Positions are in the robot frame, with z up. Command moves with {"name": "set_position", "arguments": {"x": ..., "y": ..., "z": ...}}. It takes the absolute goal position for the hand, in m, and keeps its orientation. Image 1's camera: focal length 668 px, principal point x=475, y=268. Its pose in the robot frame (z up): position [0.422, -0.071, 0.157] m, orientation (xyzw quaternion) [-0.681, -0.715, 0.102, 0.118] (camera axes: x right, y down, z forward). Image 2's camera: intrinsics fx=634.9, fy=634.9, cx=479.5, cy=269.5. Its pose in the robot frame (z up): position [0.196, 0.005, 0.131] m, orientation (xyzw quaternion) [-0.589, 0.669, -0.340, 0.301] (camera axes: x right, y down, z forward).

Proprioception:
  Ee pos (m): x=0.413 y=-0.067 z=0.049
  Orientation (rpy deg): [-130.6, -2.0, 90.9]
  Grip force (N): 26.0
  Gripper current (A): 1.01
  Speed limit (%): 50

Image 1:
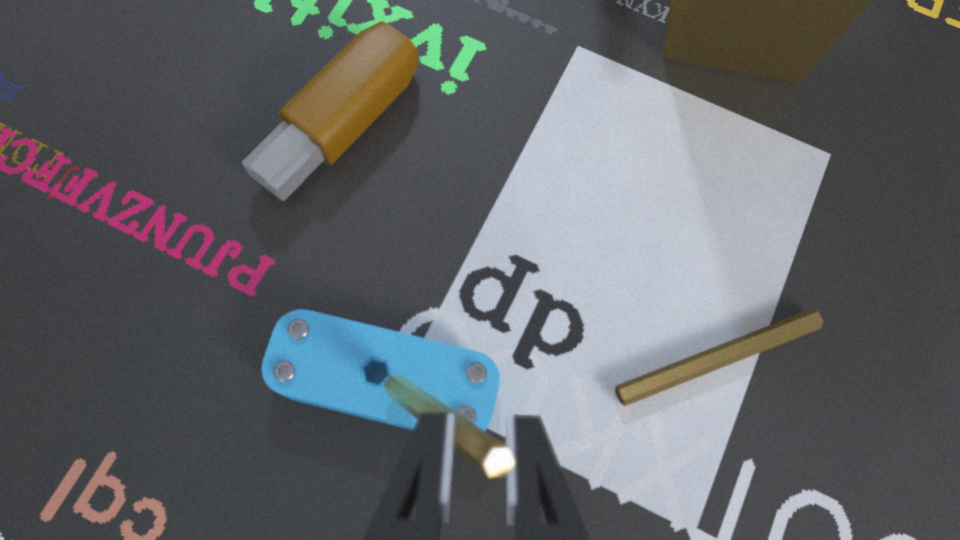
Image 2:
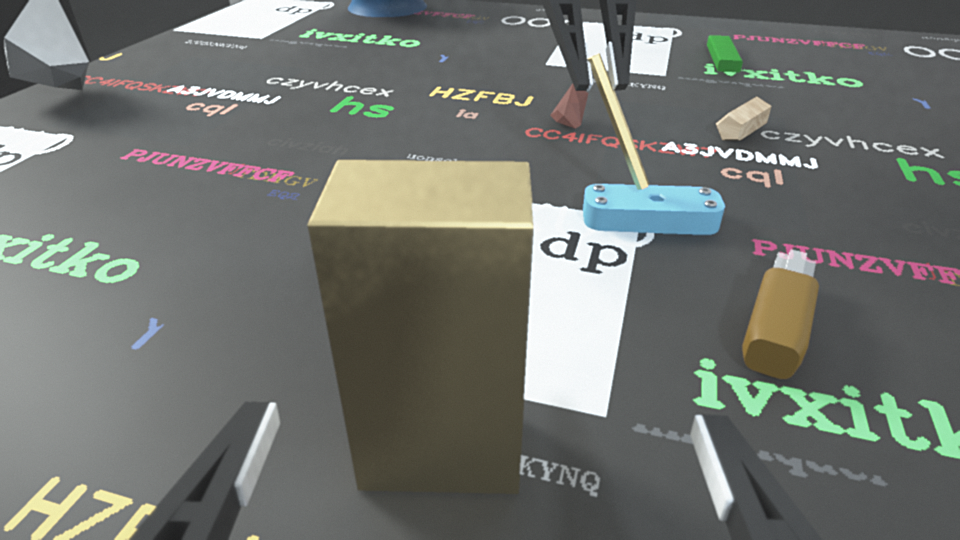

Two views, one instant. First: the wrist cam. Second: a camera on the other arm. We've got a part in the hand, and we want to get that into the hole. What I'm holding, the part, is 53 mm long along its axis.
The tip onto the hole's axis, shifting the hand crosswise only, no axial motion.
{"name": "set_position", "arguments": {"x": 0.410, "y": -0.072, "z": 0.049}}
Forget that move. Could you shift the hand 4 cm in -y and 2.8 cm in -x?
{"name": "set_position", "arguments": {"x": 0.385, "y": -0.107, "z": 0.049}}
